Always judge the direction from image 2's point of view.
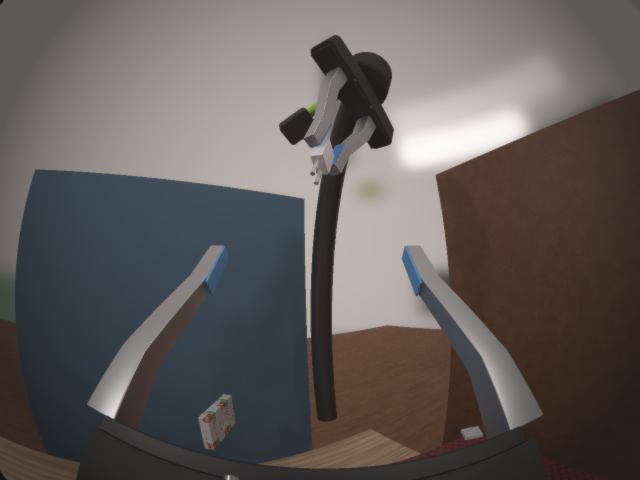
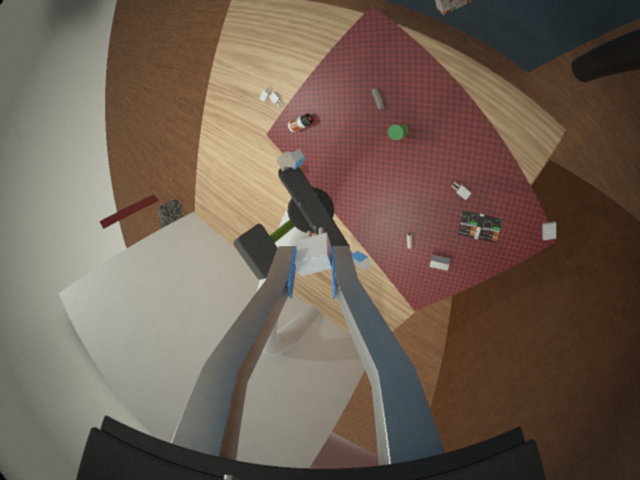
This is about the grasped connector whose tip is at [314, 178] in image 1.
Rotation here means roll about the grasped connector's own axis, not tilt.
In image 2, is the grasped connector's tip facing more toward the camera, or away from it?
Away
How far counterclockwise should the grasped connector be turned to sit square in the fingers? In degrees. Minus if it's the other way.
-17.6
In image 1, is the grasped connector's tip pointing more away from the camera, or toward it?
Toward
